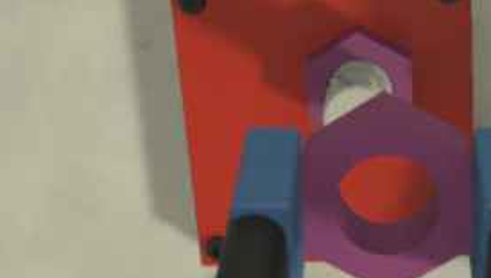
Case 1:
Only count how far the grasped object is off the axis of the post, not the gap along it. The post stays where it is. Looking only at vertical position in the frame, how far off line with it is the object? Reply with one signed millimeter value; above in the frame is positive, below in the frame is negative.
+6.4 mm
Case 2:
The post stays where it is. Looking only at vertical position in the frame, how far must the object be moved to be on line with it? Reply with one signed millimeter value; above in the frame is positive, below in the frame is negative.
-6.4 mm
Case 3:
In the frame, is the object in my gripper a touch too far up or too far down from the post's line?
up
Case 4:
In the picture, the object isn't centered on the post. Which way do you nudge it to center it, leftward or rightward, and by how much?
Leftward, 6.3 mm
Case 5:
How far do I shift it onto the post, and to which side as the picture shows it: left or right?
6.3 mm to the left
